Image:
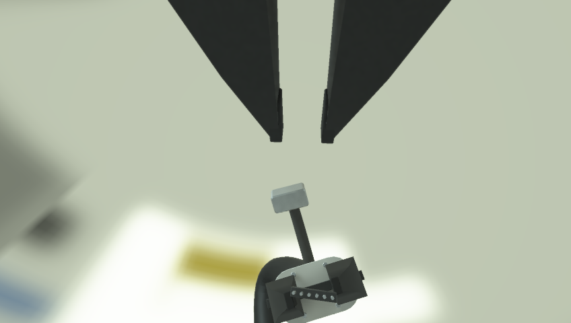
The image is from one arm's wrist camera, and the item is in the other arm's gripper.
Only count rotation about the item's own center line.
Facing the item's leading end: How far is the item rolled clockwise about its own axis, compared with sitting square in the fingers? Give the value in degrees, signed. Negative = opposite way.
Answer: 22
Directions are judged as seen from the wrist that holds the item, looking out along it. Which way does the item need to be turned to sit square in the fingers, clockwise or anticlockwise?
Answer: clockwise
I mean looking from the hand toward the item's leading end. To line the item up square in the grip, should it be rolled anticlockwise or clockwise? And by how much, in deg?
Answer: 22° clockwise
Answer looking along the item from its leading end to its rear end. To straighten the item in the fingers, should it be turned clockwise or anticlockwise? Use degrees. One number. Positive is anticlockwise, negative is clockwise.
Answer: 22
